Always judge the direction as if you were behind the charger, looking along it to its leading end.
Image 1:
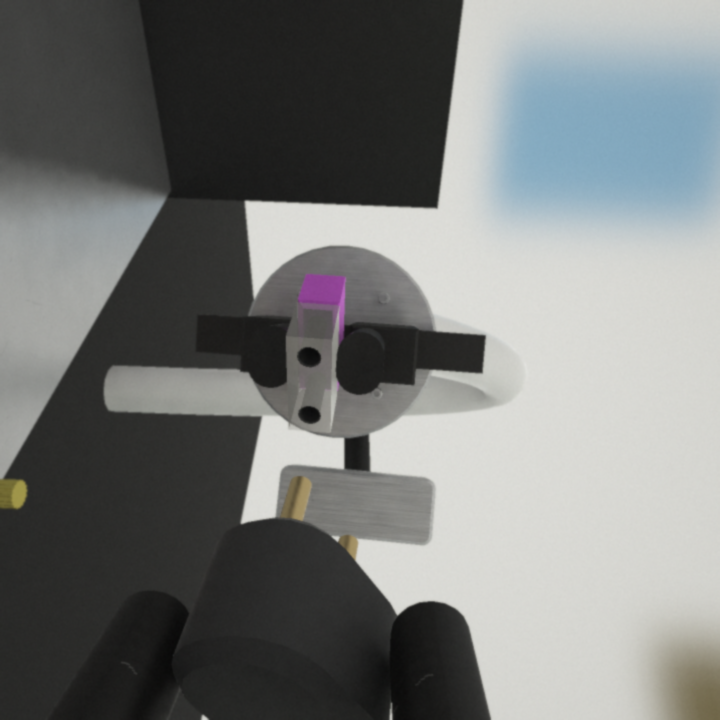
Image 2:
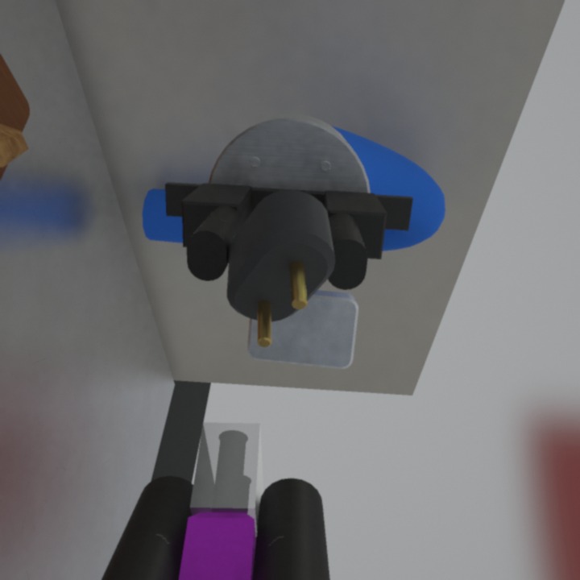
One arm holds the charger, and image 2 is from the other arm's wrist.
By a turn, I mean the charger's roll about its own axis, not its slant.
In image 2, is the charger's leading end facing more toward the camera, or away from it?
Toward
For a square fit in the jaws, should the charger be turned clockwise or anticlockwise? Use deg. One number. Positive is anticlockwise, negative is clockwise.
-30.9
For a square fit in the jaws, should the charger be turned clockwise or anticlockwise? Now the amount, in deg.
Clockwise, 30.9 deg
